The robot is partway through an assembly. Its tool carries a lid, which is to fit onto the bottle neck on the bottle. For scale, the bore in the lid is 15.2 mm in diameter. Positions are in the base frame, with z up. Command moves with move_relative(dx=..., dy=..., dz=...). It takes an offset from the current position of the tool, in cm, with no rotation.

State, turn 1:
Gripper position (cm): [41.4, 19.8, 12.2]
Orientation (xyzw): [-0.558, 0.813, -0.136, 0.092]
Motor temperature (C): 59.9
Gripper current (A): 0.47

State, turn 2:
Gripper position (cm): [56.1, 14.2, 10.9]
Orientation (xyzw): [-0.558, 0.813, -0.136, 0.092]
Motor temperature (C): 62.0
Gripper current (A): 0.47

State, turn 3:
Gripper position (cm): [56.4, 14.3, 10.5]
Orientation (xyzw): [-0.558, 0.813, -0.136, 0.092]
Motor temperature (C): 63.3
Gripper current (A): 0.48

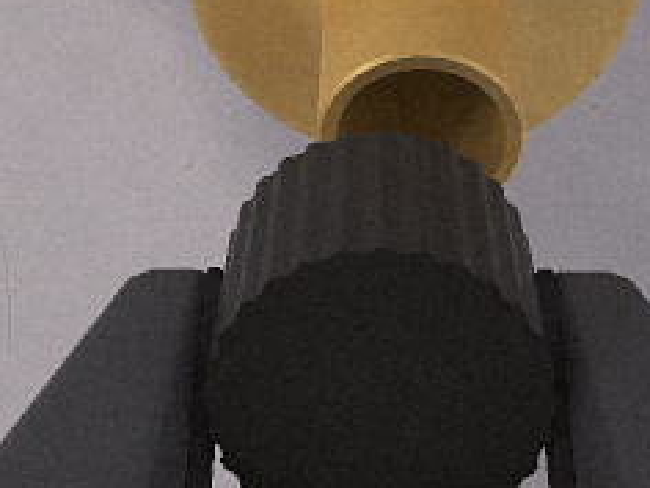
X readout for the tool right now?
56.4 cm

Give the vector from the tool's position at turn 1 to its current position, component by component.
[15.0, -5.5, -1.7]
